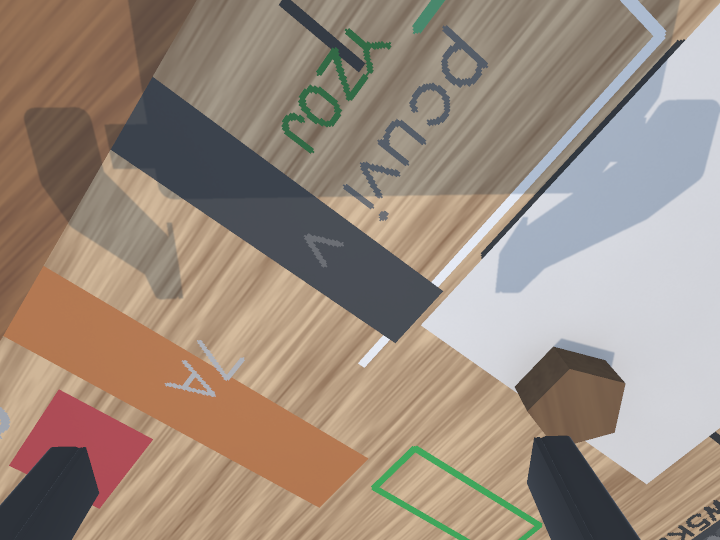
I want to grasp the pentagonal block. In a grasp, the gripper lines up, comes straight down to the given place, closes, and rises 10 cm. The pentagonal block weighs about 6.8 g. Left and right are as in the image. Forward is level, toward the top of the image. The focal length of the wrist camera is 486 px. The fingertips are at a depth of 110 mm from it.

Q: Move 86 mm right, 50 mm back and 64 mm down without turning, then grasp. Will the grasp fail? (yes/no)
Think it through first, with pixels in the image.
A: Open fingertips: [423, 440] and [674, 434]
Their height above the table: 3 mm
Way in: clear.
The fingers overlap it by 12 mm from their tips.
They meet a corner or a slope.
That's too steep for friction to hold.
Answer: yes

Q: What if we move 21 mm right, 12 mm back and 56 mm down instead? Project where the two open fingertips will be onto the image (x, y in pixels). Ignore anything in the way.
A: [243, 372] and [530, 366]

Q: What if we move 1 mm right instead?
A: [99, 469] and [535, 459]
